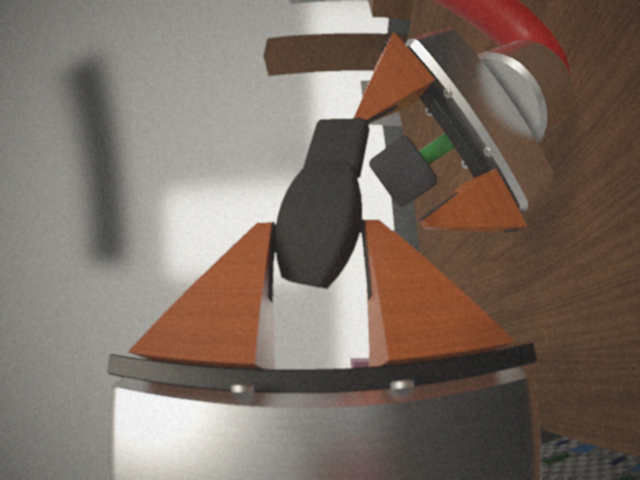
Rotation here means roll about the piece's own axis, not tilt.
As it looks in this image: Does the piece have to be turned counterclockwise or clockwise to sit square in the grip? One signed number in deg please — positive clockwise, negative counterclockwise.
19
